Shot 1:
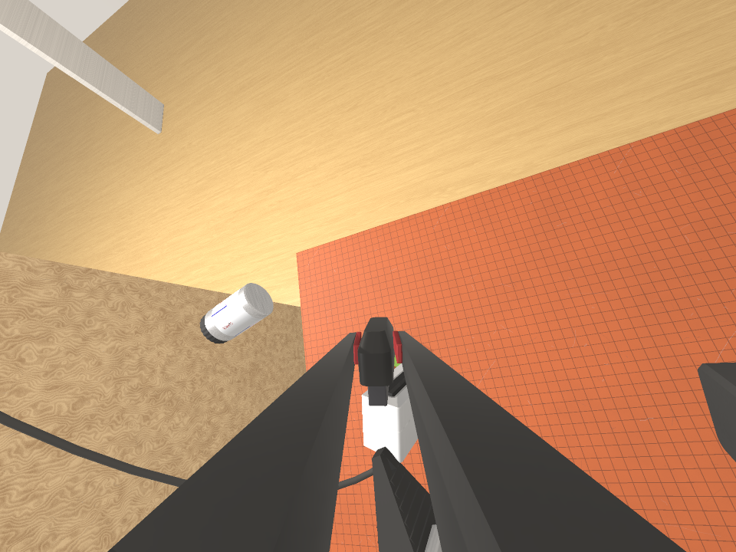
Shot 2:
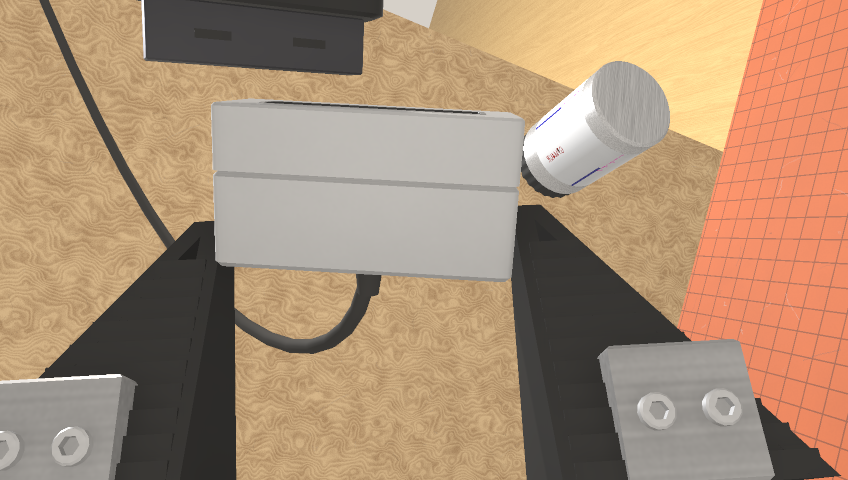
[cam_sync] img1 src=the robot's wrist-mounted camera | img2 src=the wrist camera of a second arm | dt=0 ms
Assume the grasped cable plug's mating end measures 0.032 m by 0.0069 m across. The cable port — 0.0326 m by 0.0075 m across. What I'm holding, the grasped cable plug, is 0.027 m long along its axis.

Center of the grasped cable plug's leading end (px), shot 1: (381, 385)
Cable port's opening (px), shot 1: (403, 379)
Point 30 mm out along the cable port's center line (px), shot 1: (401, 319)
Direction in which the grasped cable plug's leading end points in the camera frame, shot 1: [0.07, 1.00, 0.05]
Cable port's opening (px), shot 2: (373, 107)
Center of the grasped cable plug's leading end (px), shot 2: (258, 68)
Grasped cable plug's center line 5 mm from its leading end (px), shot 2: (257, 34)
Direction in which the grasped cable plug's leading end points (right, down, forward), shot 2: [-0.05, 0.98, 0.21]
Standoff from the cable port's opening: 5.0 mm
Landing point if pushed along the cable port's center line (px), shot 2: (258, 101)
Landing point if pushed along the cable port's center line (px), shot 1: (381, 396)
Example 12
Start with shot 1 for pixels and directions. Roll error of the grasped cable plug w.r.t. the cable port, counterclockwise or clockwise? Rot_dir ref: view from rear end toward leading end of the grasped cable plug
Counterclockwise
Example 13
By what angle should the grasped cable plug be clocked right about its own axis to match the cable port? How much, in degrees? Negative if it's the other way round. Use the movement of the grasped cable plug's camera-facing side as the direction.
-28
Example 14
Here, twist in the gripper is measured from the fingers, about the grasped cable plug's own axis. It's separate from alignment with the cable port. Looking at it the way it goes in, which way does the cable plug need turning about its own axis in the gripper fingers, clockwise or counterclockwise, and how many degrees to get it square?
6° counterclockwise
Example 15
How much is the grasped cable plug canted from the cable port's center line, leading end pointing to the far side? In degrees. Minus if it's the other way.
-1
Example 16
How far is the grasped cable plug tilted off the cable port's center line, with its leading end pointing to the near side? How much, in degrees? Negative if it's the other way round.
1
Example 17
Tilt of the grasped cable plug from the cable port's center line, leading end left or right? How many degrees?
Right, 2°
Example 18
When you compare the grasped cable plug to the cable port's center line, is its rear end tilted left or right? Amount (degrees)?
Left, 2°
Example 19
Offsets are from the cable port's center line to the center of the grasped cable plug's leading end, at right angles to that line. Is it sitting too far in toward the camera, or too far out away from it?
Too far in toward the camera
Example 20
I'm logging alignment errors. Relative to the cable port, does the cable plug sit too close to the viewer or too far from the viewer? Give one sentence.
It sits too close to the viewer.
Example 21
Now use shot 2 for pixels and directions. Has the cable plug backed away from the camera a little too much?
Yes
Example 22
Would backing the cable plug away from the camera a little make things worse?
Yes
